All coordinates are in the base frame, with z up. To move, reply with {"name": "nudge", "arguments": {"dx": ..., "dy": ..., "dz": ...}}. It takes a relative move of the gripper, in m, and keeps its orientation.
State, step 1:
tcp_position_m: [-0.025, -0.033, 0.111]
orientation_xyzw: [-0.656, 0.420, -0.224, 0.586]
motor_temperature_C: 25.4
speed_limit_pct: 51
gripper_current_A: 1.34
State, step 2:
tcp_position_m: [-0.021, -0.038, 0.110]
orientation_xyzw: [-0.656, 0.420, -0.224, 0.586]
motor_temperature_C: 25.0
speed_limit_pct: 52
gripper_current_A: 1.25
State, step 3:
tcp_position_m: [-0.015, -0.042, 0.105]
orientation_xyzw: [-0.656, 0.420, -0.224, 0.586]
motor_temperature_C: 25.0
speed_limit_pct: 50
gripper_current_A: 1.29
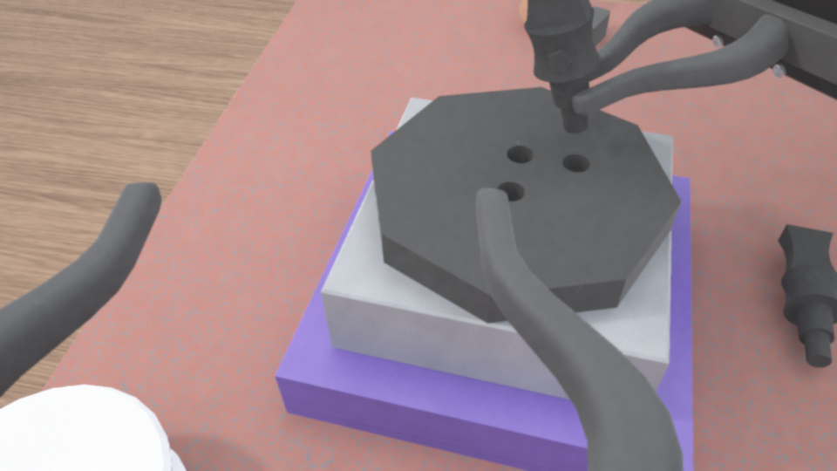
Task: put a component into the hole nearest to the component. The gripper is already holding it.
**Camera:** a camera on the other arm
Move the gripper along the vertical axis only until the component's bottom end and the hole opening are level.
{"name": "nudge", "arguments": {"dx": 0.000, "dy": 0.000, "dz": -0.012}}

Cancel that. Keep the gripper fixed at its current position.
{"name": "nudge", "arguments": {"dx": 0.000, "dy": 0.000, "dz": 0.000}}
